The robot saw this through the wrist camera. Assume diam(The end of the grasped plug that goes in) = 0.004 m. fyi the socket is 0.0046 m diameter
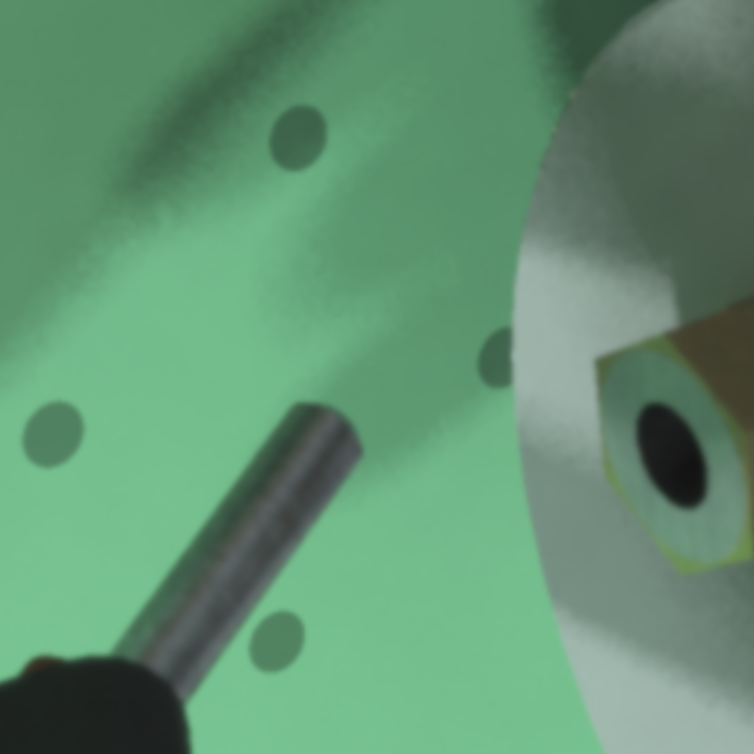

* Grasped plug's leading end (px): (332, 423)
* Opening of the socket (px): (672, 455)
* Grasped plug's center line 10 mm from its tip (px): (213, 588)
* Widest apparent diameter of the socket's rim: 116 px
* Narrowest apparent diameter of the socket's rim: 61 px
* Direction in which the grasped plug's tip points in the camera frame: [0.57, -0.65, 0.51]
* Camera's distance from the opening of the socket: 12.9 cm
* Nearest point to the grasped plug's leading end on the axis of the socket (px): (585, 490)
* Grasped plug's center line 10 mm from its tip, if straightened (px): (143, 494)
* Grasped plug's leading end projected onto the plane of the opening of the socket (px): (412, 393)
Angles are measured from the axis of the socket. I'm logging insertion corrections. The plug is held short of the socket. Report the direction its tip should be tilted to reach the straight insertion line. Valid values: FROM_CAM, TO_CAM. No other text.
TO_CAM
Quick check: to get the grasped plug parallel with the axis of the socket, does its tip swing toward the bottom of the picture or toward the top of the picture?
Down
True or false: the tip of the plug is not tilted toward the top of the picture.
False
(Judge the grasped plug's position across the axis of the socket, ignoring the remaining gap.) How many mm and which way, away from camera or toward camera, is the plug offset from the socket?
18.3 mm away from the camera.
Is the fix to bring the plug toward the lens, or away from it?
Toward the lens, 18.3 mm.
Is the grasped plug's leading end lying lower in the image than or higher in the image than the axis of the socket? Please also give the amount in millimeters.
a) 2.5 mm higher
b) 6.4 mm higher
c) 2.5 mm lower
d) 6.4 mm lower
b
